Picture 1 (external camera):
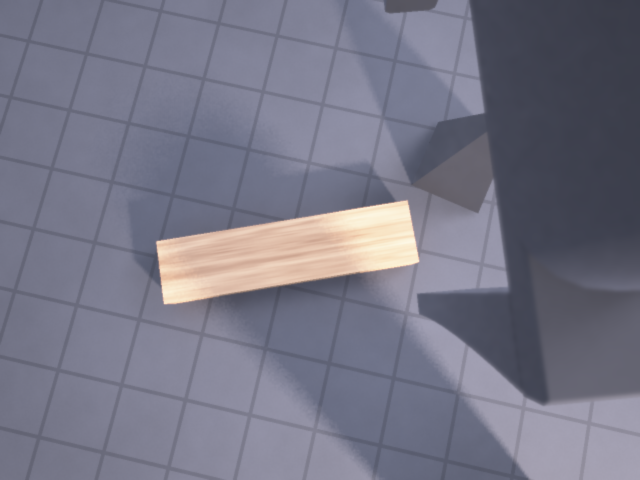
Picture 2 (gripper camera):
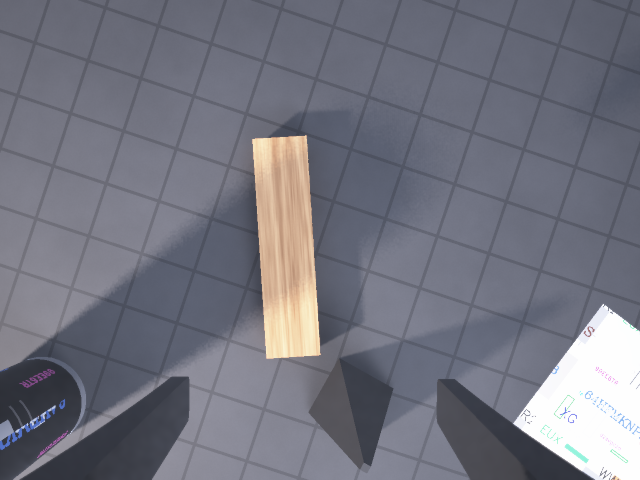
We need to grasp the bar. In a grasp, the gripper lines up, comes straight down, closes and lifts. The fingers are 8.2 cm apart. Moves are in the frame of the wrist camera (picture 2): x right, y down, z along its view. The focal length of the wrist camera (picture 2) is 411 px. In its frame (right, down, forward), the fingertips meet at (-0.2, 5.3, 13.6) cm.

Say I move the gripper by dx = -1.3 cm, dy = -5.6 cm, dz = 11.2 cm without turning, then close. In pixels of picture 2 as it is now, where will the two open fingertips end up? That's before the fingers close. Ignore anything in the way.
(226, 233) and (362, 235)

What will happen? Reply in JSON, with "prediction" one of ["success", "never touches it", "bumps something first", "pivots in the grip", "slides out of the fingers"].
{"prediction": "success"}
